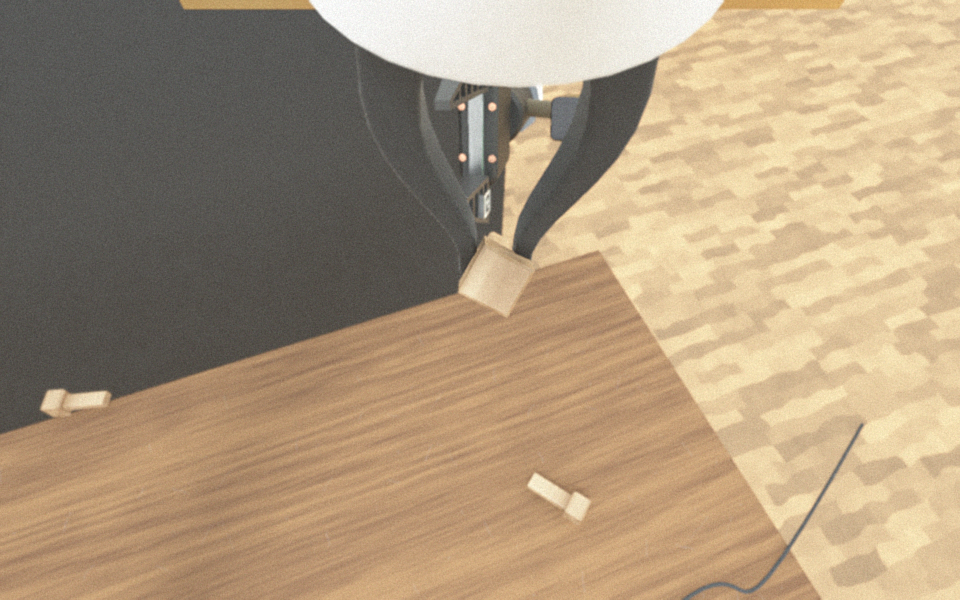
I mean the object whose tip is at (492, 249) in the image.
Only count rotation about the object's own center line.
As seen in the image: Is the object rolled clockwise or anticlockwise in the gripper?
Clockwise
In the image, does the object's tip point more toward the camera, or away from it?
Away
